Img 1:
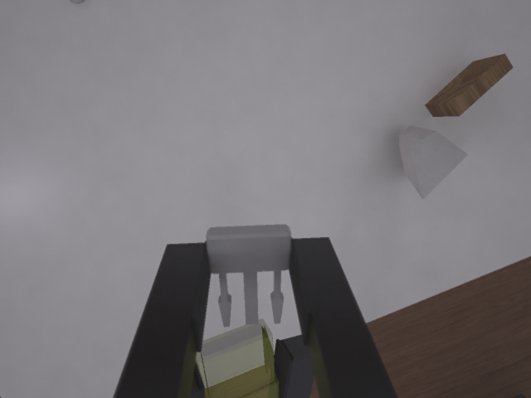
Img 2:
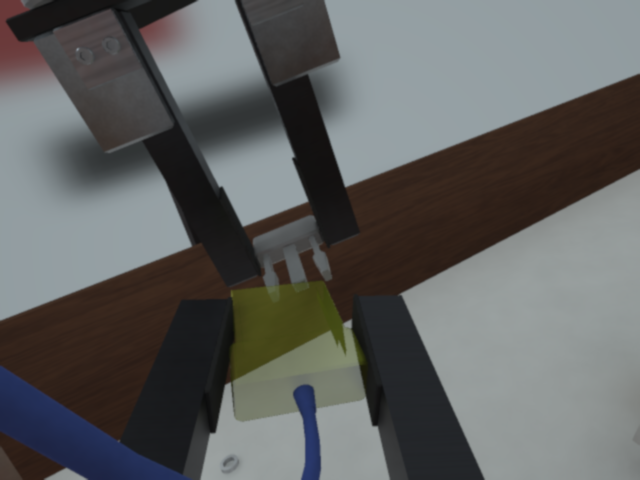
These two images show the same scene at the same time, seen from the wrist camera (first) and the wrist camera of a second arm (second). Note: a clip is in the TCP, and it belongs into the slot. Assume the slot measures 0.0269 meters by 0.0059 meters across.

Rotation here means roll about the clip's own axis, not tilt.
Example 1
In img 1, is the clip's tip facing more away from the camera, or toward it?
away
